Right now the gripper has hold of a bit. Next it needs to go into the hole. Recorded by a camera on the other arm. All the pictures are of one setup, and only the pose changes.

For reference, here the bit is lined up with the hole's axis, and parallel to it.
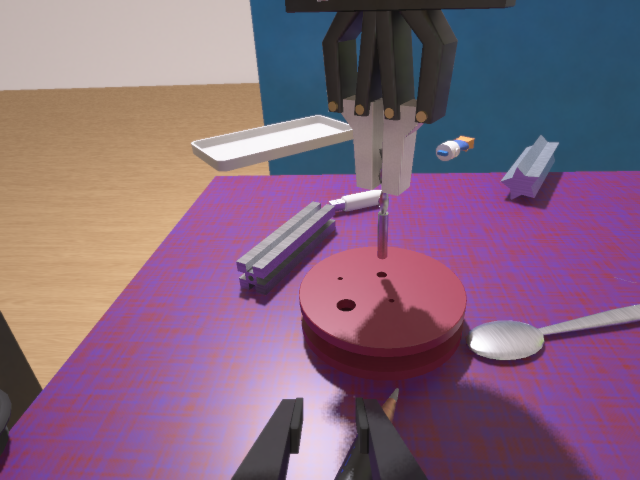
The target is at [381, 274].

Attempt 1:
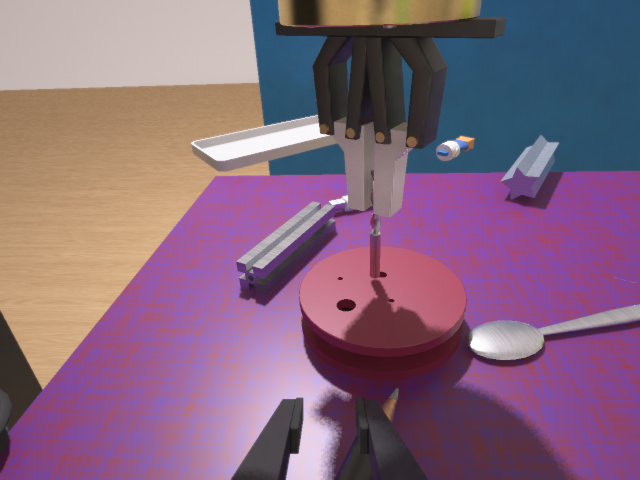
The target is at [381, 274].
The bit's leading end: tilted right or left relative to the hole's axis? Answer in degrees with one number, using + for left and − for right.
0

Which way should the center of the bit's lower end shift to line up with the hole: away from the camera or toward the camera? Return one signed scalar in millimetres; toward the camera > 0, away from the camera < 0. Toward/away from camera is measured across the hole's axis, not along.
-5.9

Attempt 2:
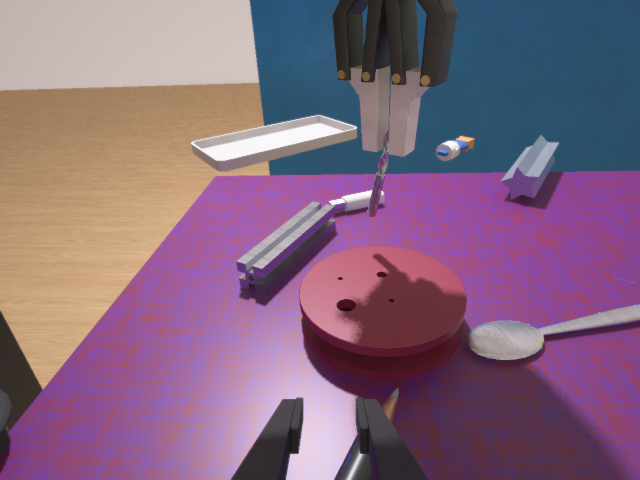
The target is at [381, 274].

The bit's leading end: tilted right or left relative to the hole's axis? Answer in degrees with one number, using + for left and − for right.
11

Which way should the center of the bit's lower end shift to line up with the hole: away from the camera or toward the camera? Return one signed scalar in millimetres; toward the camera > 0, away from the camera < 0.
31.7

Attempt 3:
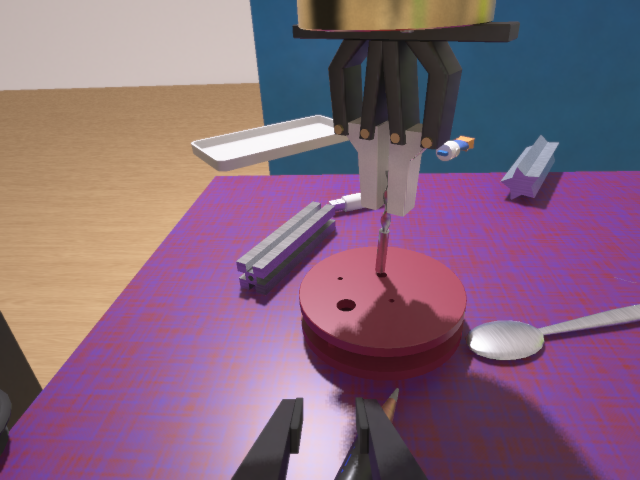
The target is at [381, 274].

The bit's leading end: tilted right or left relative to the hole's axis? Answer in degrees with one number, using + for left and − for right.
4

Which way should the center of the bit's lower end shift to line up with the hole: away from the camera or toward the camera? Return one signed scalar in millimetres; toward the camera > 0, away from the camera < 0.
2.0

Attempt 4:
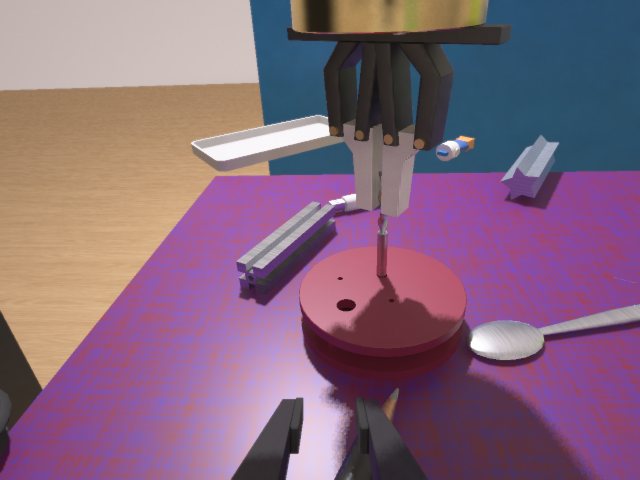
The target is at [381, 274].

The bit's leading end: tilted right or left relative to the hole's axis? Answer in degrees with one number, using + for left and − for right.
0

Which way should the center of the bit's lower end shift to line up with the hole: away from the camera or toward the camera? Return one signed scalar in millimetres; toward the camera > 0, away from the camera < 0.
0.1

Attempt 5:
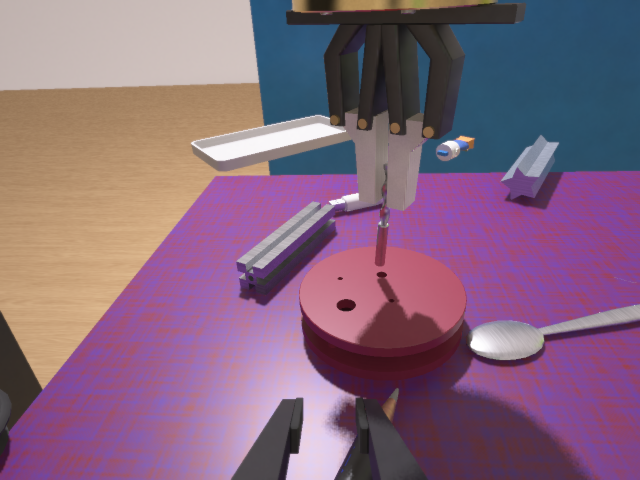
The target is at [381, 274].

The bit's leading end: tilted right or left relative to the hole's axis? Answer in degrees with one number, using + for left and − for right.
3

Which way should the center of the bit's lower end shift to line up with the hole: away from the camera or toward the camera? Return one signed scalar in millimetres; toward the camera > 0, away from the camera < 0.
-0.8

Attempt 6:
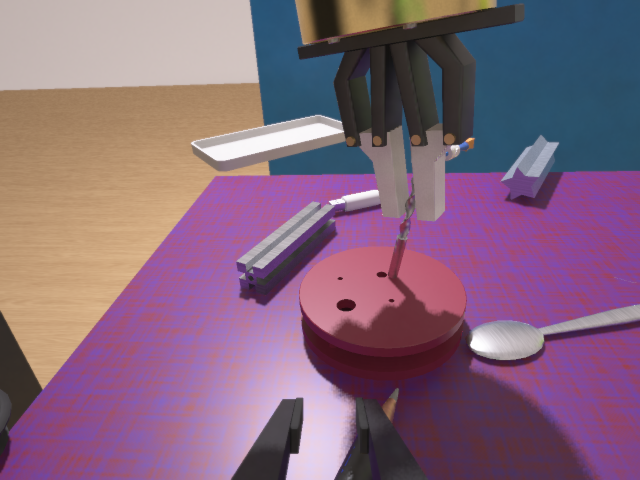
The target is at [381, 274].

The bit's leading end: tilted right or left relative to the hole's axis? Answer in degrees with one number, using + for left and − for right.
9

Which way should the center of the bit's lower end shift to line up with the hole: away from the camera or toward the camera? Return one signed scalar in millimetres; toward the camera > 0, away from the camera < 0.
-1.6

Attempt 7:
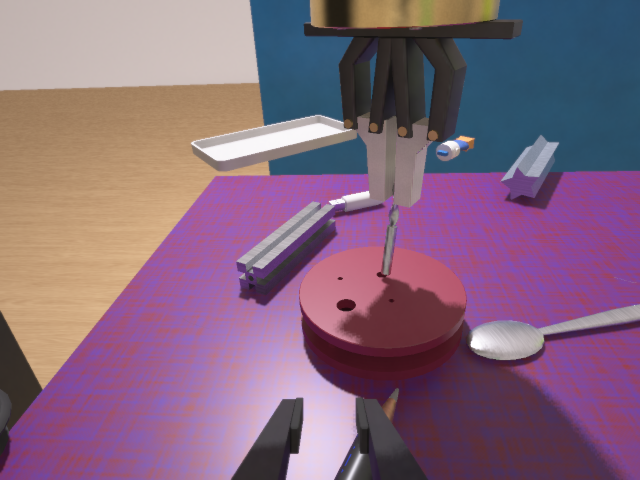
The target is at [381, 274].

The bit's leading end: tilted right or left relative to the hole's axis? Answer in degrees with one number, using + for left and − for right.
6

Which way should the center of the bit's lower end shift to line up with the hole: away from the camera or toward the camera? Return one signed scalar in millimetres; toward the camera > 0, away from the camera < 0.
-3.6
